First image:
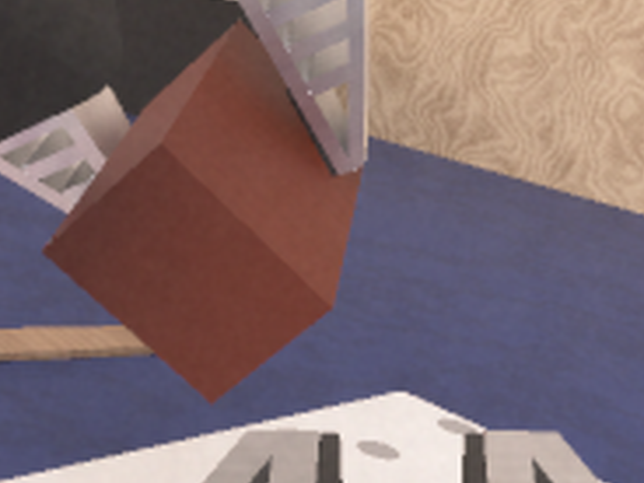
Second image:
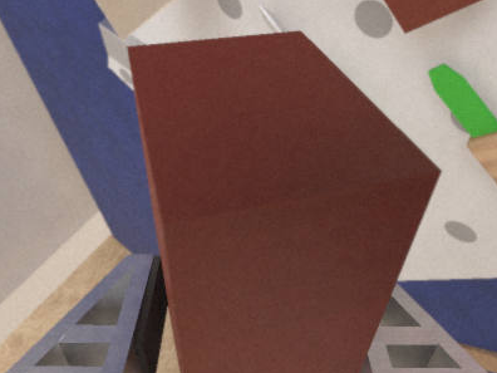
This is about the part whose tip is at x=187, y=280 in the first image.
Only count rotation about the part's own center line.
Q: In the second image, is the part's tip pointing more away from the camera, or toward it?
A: toward
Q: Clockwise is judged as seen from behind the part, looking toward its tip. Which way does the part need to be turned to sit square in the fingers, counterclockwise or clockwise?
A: counterclockwise
